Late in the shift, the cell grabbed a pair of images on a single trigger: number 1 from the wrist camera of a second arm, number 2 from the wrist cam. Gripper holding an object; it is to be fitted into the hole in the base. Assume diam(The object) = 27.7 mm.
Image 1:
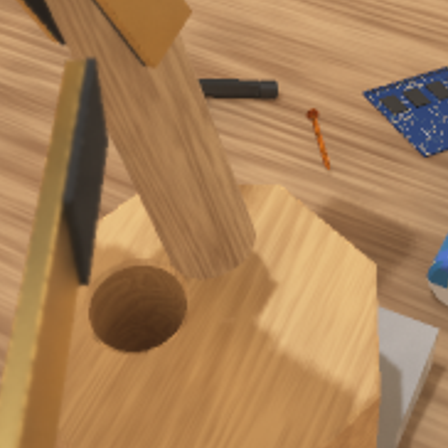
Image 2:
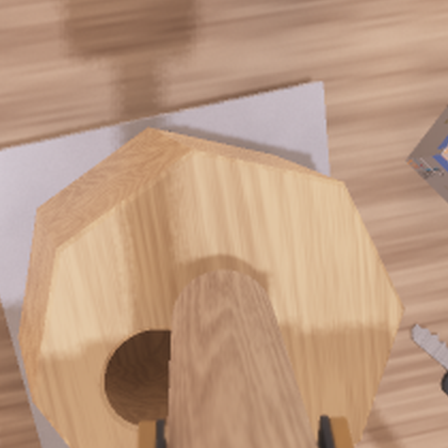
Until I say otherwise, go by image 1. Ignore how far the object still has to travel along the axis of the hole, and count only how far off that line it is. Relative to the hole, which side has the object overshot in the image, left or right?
Right
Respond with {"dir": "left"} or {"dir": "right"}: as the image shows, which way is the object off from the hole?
{"dir": "right"}
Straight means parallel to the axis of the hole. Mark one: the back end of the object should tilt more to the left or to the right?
right
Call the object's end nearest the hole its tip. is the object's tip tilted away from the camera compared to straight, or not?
no
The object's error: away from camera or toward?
Away from the camera.
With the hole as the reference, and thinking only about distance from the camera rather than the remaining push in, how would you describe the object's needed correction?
Closer to the camera
